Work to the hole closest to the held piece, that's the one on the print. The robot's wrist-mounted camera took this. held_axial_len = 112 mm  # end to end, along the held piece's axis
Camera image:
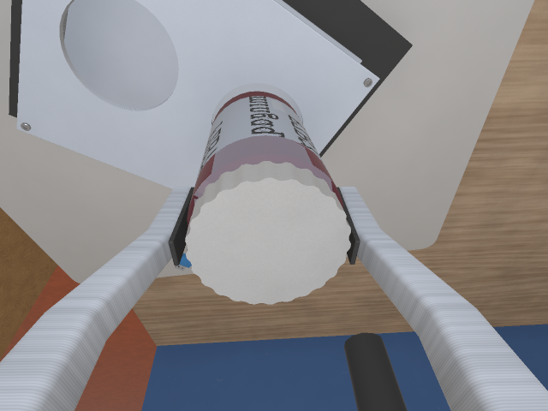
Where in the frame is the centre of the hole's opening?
[257, 129]
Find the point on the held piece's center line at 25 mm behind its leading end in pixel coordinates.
[259, 152]
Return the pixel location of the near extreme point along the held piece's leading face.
[256, 93]
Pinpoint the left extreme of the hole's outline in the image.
[212, 130]
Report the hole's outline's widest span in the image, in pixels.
92
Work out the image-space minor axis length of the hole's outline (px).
84
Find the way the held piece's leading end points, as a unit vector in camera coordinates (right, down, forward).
[-0.09, -0.55, 0.83]
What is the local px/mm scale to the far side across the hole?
1.3
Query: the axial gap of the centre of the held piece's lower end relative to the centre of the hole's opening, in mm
9
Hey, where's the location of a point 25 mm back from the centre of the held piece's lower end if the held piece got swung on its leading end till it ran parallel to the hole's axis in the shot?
[257, 158]
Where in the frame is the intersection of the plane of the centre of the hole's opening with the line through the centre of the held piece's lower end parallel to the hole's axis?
[257, 131]
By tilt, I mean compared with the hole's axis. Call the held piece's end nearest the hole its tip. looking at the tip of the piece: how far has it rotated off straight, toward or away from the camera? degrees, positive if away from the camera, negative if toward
+8°
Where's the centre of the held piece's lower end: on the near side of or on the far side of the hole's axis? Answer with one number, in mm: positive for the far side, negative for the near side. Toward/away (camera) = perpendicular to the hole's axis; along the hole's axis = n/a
1
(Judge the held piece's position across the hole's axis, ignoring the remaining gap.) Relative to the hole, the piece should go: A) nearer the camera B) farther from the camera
A
